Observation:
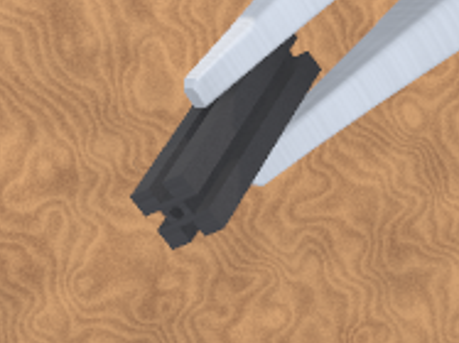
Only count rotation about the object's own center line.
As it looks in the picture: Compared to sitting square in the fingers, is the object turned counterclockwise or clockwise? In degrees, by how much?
Counterclockwise, 6°
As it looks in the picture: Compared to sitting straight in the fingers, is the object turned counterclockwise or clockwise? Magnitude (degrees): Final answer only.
Counterclockwise, 6°
